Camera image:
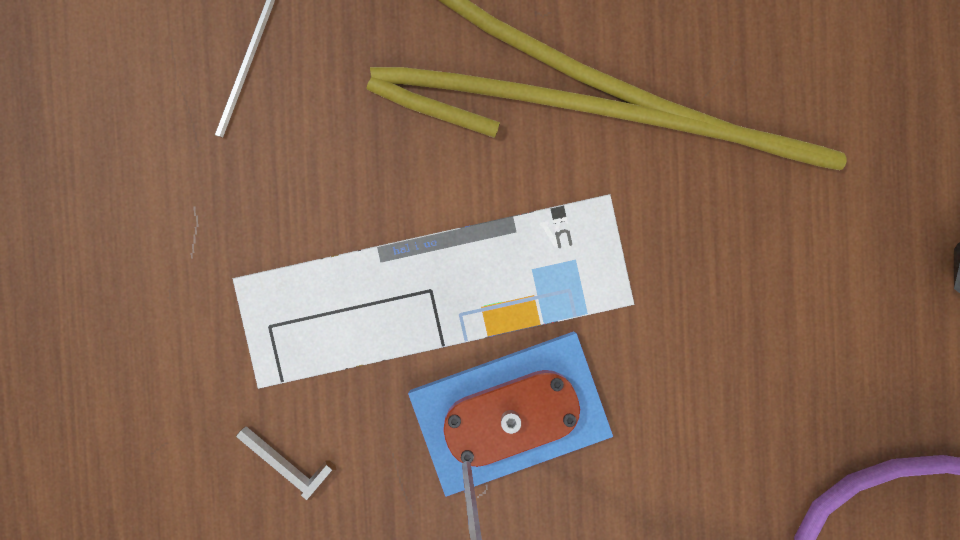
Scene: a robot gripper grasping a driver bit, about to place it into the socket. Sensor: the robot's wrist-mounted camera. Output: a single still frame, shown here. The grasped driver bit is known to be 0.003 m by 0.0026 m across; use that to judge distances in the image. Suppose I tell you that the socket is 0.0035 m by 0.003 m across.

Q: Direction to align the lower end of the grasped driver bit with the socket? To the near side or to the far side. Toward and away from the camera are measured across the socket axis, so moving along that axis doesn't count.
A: near side

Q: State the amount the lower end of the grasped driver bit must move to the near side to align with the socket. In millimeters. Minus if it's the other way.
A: 3.8

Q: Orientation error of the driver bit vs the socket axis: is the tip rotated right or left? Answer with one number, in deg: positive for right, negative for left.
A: -4

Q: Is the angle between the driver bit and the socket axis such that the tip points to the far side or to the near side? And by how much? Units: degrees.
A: near side, 6 degrees

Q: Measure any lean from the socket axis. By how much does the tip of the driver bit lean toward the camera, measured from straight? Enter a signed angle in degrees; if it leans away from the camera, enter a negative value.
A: 6°

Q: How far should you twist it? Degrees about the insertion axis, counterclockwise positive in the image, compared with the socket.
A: +19

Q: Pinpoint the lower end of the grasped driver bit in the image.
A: (466, 465)

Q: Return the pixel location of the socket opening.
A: (511, 423)

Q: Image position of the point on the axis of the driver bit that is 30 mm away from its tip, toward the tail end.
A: (473, 522)

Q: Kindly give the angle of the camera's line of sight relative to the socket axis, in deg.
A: 17 degrees

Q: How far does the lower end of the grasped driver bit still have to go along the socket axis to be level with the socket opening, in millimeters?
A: 25.6 mm

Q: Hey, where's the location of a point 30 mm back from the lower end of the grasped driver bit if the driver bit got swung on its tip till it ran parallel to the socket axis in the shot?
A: (463, 511)

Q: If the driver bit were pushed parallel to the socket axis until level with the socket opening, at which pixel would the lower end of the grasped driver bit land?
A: (467, 437)

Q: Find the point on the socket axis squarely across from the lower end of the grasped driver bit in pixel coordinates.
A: (516, 449)
